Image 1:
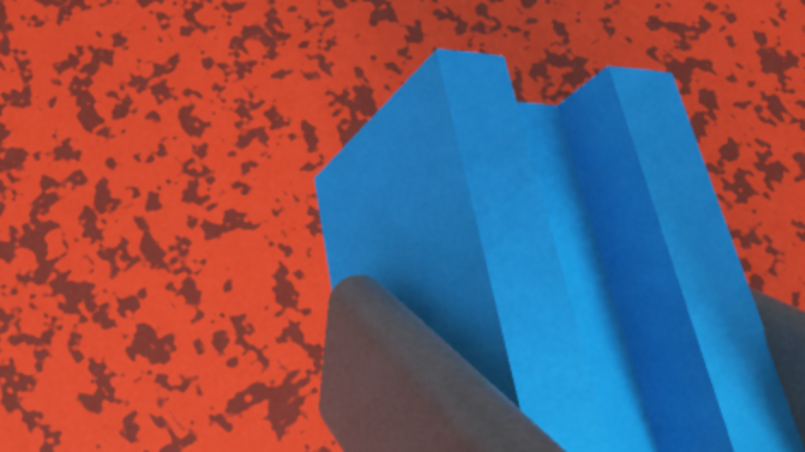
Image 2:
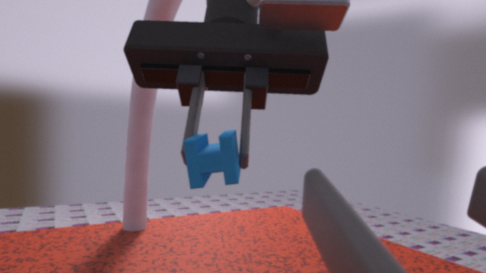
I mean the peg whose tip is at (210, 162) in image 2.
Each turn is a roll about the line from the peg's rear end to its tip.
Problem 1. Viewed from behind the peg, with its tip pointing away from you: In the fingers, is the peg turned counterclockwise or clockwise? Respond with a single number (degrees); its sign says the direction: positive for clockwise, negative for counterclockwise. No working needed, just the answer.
10
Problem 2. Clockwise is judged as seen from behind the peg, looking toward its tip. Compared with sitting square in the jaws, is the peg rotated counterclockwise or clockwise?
clockwise
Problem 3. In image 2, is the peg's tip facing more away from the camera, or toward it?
toward
